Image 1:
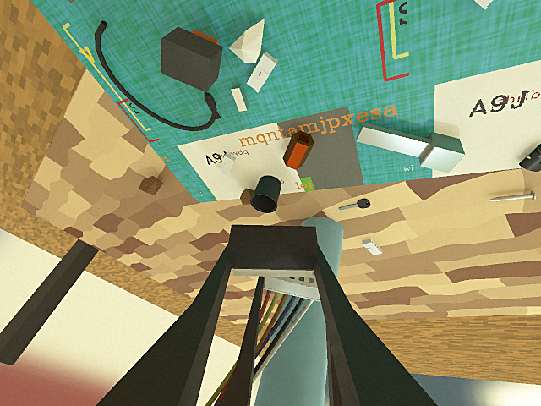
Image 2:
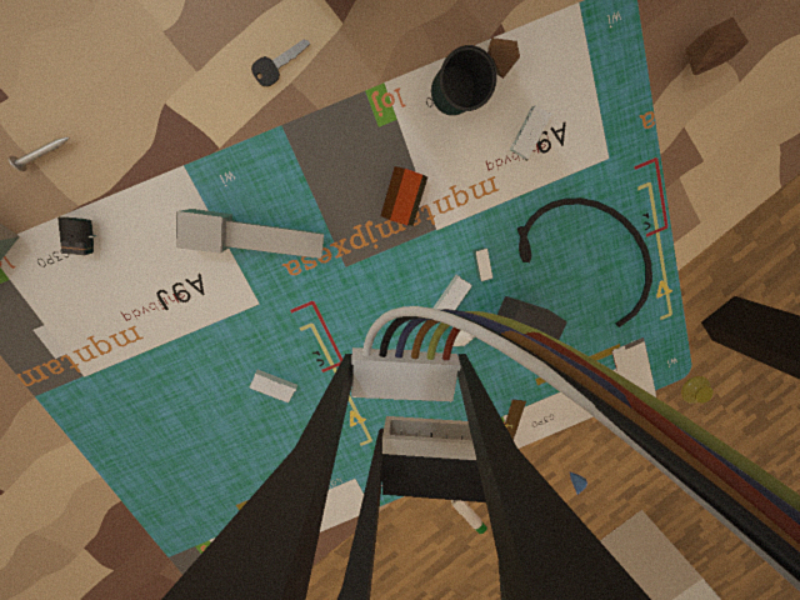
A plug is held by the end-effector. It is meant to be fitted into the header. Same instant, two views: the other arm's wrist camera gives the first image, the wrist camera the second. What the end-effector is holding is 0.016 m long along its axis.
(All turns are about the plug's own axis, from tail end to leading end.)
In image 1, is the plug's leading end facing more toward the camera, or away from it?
Toward
